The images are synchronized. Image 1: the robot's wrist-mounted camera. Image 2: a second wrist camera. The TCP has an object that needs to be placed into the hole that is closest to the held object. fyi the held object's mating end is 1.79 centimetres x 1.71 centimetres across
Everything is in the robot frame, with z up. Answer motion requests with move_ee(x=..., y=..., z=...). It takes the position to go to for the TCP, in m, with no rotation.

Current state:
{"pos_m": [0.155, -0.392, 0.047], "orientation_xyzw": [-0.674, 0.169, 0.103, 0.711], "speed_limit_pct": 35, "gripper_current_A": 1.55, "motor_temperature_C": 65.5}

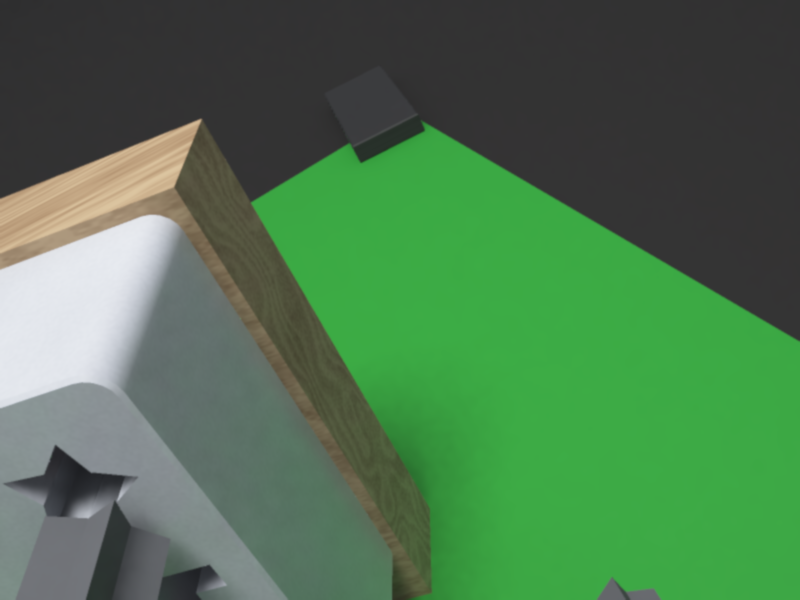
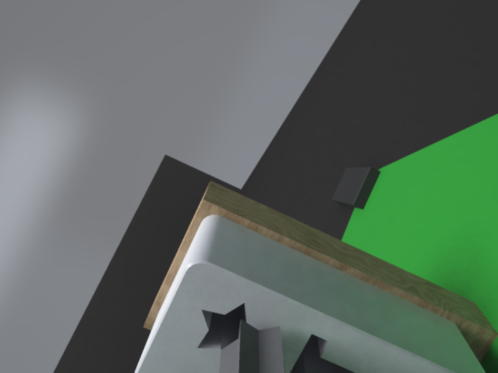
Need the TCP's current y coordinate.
-0.392
